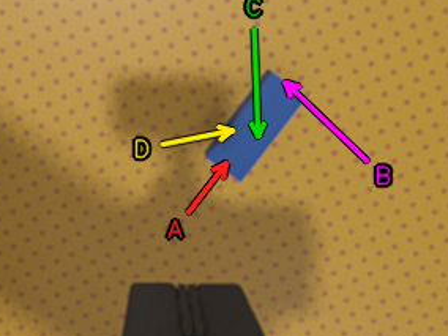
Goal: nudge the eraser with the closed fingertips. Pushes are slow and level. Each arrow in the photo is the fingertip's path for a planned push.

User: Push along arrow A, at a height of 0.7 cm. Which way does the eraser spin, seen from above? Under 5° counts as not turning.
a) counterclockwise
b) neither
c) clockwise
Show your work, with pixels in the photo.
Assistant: The push goes from (188, 212) to (226, 163).
In the photo, it goes mostly up.
The center of mass is at (254, 125).
The push's line passes through the center of mass.
Pushing up, through the center of mass, slides it with almost no turn.
Answer: b
